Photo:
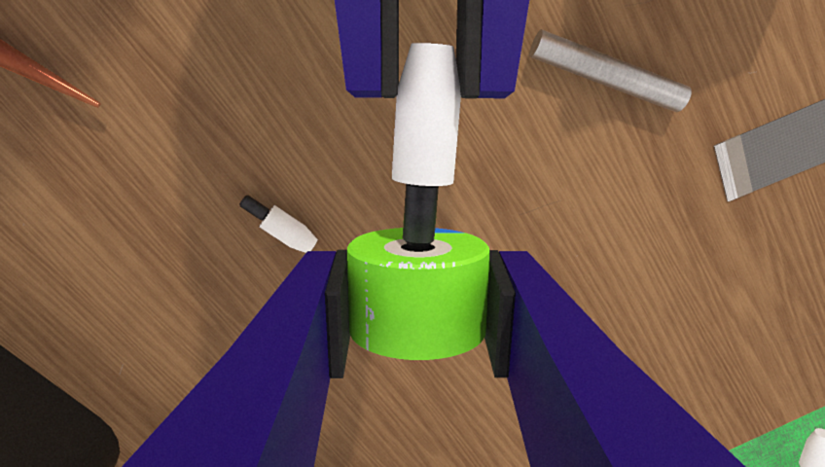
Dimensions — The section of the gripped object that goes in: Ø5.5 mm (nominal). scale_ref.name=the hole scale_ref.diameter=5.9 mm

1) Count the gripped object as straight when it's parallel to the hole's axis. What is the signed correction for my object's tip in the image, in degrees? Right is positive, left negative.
3°
